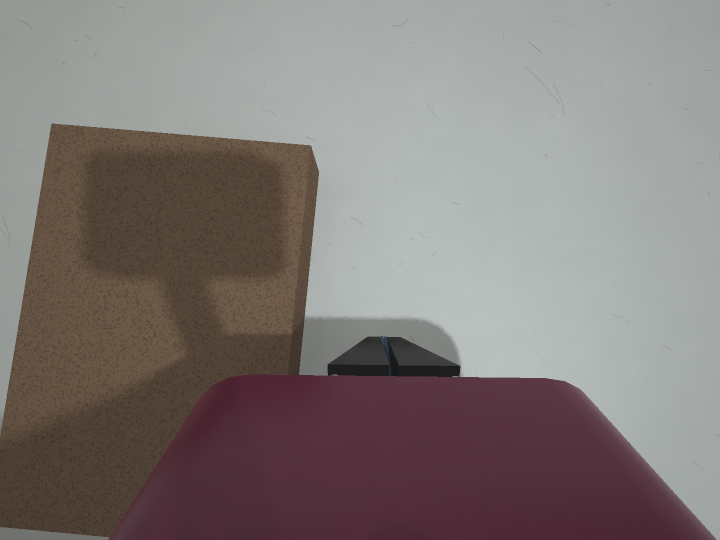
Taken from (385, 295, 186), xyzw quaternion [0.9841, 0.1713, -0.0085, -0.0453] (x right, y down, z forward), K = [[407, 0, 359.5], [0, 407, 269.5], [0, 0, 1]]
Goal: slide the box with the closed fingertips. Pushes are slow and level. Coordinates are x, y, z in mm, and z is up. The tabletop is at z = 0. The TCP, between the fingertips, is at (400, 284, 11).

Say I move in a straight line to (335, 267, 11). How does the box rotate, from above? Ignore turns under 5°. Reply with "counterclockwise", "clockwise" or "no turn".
no turn
